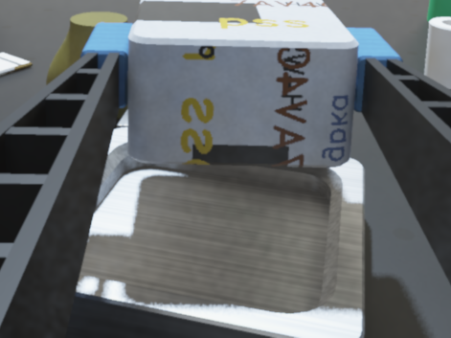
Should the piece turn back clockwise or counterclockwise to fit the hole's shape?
clockwise

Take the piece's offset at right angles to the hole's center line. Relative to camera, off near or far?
Far

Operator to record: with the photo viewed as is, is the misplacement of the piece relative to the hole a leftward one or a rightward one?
Rightward

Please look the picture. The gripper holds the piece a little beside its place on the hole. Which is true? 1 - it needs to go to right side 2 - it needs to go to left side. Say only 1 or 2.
2

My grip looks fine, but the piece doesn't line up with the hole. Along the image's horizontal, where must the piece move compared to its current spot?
To the left of it.
